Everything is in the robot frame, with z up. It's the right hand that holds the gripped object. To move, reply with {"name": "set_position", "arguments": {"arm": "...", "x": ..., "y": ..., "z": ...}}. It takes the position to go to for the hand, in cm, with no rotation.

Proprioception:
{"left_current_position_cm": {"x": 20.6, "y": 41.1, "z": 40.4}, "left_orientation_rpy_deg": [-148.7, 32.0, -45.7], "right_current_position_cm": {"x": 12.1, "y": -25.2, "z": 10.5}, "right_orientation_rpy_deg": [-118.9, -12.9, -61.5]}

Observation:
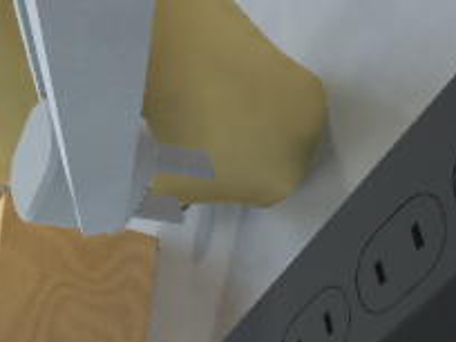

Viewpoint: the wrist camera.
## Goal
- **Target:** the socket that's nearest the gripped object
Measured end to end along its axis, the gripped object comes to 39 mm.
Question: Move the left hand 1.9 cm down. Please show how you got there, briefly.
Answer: Now at {"x": 20.6, "y": 41.1, "z": 40.4}
Move by {"x": 0.0, "y": 0.0, "z": -1.9}
x: 20.6 + 0.0 = 20.6
y: 41.1 + 0.0 = 41.1
z: 40.4 - 1.9 = 38.5
Final answer: {"name": "set_position", "arguments": {"arm": "left", "x": 20.6, "y": 41.1, "z": 38.5}}
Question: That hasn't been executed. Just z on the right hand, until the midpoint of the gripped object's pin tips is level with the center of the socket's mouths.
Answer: {"name": "set_position", "arguments": {"arm": "right", "x": 12.1, "y": -25.2, "z": 4.8}}
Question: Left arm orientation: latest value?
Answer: [-148.7, 32.0, -45.7]
